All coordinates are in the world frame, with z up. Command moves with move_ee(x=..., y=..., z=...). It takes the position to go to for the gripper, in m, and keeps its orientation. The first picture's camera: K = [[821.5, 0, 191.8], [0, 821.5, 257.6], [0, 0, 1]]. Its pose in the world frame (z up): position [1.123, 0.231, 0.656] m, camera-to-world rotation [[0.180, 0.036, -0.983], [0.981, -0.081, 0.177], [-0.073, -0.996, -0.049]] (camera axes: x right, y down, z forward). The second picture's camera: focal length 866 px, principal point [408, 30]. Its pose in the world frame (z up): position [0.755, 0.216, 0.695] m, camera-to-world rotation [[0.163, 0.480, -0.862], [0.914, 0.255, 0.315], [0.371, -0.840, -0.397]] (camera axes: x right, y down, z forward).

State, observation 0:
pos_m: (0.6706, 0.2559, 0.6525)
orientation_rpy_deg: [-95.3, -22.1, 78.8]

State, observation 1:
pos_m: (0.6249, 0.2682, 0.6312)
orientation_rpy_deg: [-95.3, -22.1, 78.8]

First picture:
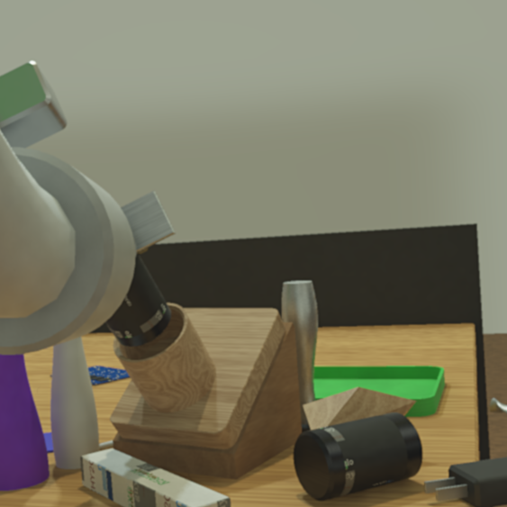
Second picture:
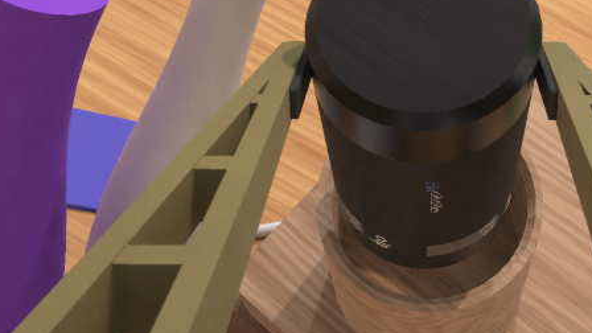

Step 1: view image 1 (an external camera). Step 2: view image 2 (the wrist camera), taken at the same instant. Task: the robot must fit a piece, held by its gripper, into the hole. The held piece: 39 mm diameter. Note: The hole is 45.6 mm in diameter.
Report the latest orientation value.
[-95.3, -22.1, 78.8]

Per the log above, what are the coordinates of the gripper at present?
(0.6249, 0.2682, 0.6312)

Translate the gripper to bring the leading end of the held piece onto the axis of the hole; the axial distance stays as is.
move_ee(x=0.6251, y=0.2692, z=0.6316)

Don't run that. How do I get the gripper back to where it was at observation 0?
move_ee(x=0.6706, y=0.2559, z=0.6525)
